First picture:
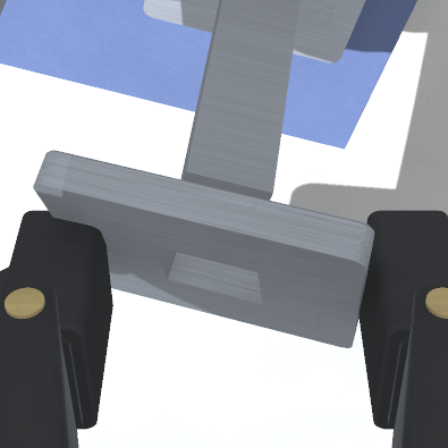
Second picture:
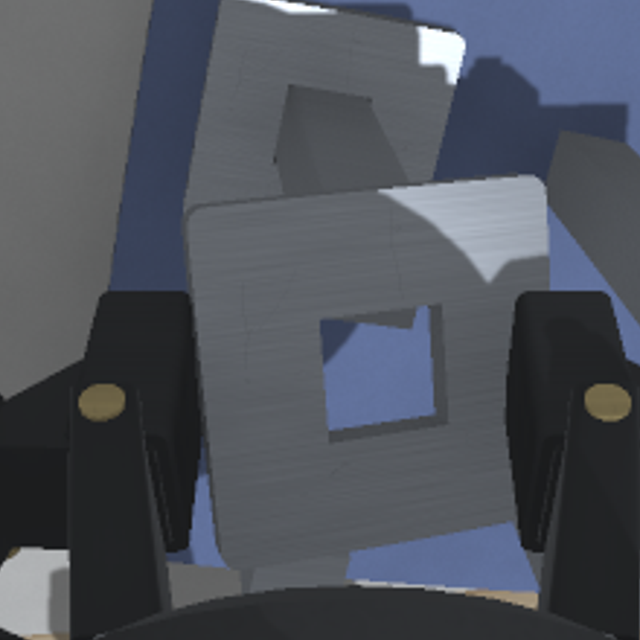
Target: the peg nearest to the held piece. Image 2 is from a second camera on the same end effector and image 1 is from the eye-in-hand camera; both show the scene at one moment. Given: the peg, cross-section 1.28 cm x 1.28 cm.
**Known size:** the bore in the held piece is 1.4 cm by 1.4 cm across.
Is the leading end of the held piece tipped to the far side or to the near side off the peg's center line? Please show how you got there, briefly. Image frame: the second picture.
Leading end at (373, 364)
10 mm back along its center line: (400, 384)
If it were straight, that would be at (387, 409)
The difference has a component of 17.4 px to the near side
At about 7.96 px/mm, that's 17.4 / 7.96 = 2.2 mm
Its tail end leans asin(2.2 / 10) = 13° that way, so its leading end points to the far side
So: far side
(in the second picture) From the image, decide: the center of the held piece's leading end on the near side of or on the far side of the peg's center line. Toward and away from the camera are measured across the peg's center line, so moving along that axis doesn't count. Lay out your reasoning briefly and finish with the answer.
The second picture: leading end at (373, 364), peg at (372, 275)
The first picture: leading end at (219, 243), peg at (220, 207)
Let g be the gap along the axis, d the offset away from the second picture's camera, and s the offset to the right in the second picture
s ≈ -3.1 mm
In the second picture it looks 9.5 mm out along the axis: 0.44 g + 0.9 d + 0.02 s = 9.5
In the first picture it looks 4.8 mm out along the axis: 0.8 g - 0.55 d + 0.24 s = 4.8
Solving: g = 10.7 mm, d = 5.4 mm
So: far side
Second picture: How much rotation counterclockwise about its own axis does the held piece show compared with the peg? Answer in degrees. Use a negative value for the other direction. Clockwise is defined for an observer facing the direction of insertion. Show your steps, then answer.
Across its leading end, its midline runs from (360, 187) to (384, 529)
Matched to the peg, that would run from (400, 188) to (346, 531)
So it's rolled about 13° counterclockwise
So: 13
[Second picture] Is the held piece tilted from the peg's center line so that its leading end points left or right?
left
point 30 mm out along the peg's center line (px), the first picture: (187, 391)
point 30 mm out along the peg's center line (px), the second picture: (417, 404)
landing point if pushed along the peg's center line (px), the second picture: (360, 322)
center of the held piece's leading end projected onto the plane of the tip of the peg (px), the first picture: (230, 182)
